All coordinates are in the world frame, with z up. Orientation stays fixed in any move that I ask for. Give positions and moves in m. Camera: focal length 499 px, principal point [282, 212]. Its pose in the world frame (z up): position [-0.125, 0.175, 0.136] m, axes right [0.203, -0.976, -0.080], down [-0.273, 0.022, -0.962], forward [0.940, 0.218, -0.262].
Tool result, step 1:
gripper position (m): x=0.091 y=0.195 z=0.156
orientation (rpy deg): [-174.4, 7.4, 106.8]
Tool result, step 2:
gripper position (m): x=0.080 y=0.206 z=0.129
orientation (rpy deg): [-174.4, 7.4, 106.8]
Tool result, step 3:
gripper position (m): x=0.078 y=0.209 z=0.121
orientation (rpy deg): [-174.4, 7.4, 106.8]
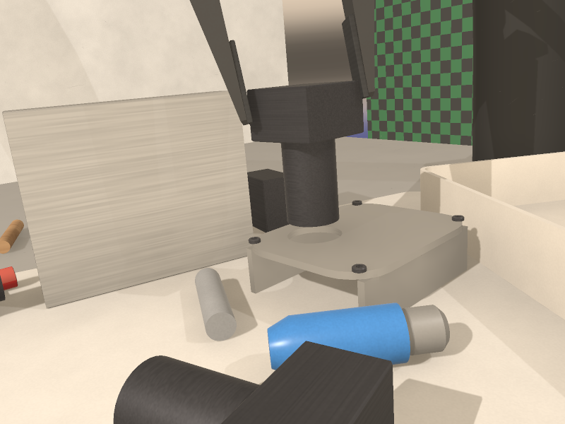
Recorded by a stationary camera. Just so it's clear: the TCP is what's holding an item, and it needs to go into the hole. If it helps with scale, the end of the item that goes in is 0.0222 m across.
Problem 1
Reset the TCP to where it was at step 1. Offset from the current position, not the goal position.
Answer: x=0.013 y=-0.014 z=0.035
